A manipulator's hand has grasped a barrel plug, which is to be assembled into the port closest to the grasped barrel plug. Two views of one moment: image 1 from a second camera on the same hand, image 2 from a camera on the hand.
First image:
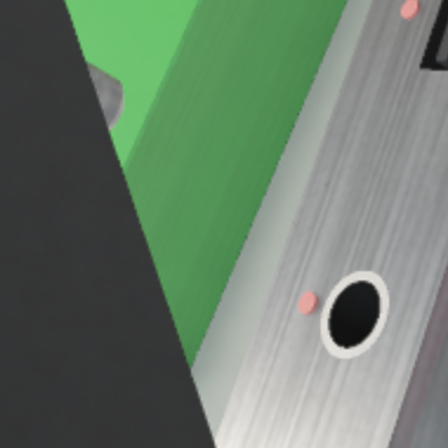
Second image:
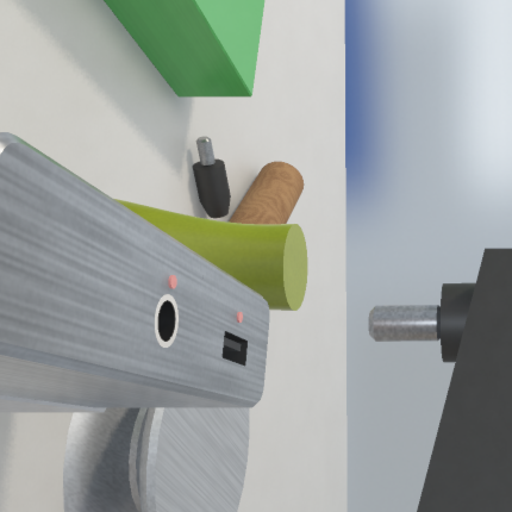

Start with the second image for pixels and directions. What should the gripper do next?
Move the barrel plug 4.7 mm toward the camera. Then slide it straight in.
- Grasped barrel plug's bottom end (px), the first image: (108, 113)
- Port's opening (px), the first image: (354, 314)
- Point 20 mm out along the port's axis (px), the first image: (174, 214)
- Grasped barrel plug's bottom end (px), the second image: (370, 323)
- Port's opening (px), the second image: (166, 321)
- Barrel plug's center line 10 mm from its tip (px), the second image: (436, 322)
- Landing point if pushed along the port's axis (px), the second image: (180, 323)
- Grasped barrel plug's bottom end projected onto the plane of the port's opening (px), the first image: (368, 261)
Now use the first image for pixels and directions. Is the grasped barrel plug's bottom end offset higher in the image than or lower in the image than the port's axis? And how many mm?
Higher, 4.5 mm
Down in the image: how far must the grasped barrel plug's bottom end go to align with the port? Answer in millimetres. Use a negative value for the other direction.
+4.5
